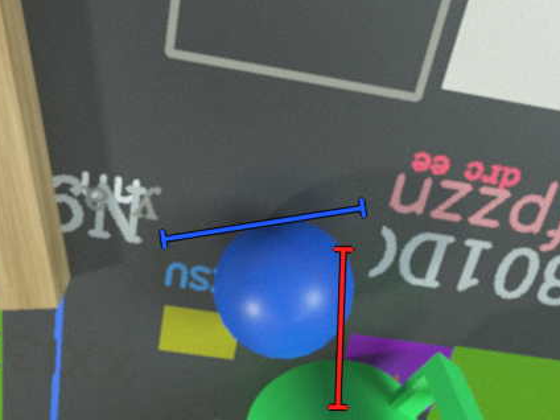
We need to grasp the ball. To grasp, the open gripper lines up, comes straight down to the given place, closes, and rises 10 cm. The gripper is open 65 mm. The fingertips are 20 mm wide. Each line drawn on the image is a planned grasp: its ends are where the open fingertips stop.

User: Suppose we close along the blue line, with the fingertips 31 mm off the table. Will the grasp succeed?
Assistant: No
